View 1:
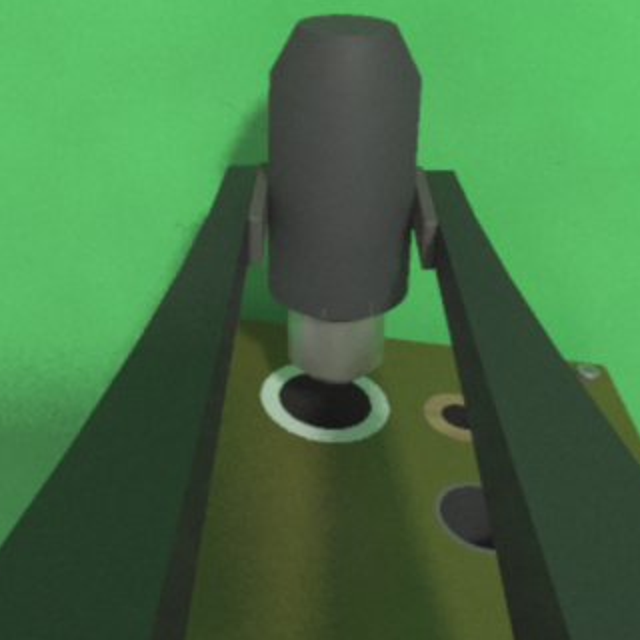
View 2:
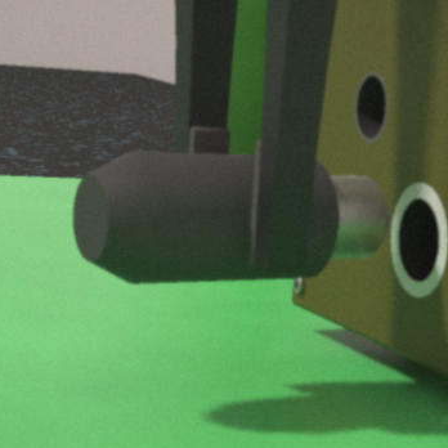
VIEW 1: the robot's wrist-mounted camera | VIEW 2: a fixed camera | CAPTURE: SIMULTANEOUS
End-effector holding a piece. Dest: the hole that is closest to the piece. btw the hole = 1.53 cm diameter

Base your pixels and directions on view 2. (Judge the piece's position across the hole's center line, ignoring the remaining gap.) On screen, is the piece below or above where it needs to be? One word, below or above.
above

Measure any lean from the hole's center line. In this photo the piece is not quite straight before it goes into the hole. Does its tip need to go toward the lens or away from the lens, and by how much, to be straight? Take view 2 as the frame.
Toward the lens, 6°

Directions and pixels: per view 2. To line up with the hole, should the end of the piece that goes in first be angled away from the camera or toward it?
toward
